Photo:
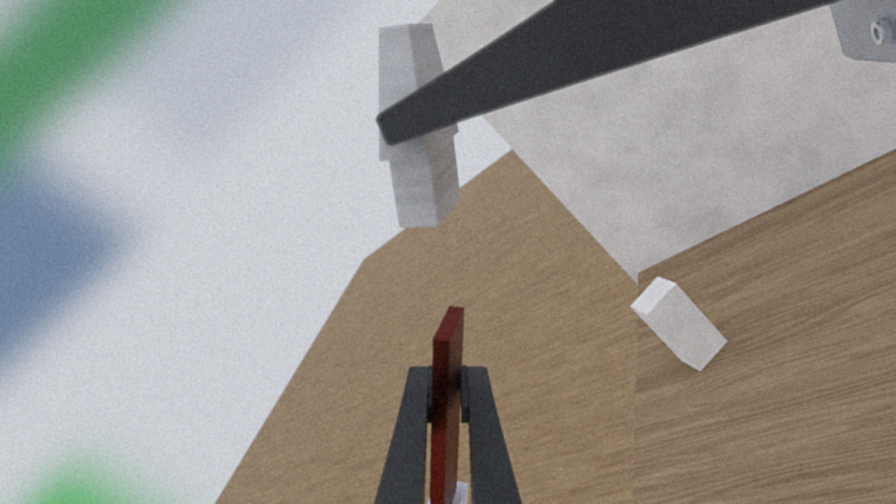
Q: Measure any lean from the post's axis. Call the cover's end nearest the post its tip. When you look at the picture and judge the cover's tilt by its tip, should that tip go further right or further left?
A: The tip should go further left.

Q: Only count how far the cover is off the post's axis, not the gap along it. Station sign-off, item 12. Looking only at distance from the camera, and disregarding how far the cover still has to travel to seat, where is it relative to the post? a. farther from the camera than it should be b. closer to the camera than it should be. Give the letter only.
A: a

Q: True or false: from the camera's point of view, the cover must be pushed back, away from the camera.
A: False

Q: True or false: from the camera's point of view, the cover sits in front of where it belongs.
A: False

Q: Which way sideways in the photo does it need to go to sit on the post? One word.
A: right

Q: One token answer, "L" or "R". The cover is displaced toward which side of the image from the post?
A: L
